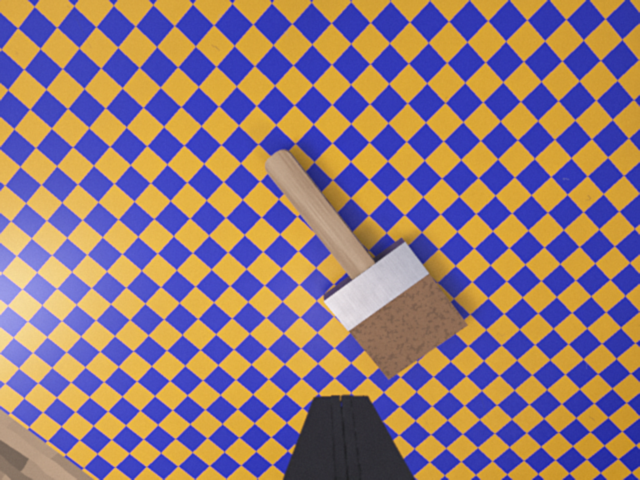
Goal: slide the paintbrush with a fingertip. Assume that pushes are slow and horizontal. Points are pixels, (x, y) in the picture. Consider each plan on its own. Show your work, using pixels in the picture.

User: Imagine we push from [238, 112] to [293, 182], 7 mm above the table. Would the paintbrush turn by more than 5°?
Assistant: Center of mass: [371, 279]
Looking along the push, its line passes 1 mm right of the center of mass.
That leaves almost no lever to turn it.
Answer: No.

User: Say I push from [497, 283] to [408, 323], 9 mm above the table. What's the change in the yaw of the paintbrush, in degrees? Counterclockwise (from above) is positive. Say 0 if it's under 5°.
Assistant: Center of mass: [371, 279]
Looking along the push, its line passes 38 mm left of the center of mass.
Pushing on the left turns it clockwise.
Answer: -19

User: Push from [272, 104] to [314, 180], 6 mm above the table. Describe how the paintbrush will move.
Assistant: Center of mass: [371, 279]
Looking along the push, its line passes 1 mm right of the center of mass.
That leaves almost no lever to turn it.
Answer: It slides along with almost no turn.

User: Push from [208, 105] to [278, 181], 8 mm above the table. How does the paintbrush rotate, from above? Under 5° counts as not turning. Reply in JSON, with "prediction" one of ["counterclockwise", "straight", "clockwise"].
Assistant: Center of mass: [371, 279]
Looking along the push, its line passes 1 mm right of the center of mass.
That leaves almost no lever to turn it.
Answer: {"prediction": "straight"}

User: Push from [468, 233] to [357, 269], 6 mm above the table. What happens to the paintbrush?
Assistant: Center of mass: [371, 279]
Looking along the push, its line passes 10 mm right of the center of mass.
Pushing on the right turns it counterclockwise.
Answer: It slides, and turns counterclockwise by about 25° (seen from above).

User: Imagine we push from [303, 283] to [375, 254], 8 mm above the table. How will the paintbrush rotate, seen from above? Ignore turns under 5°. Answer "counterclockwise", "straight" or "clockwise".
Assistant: Center of mass: [371, 279]
Looking along the push, its line passes 15 mm left of the center of mass.
Pushing on the left turns it clockwise.
Answer: clockwise
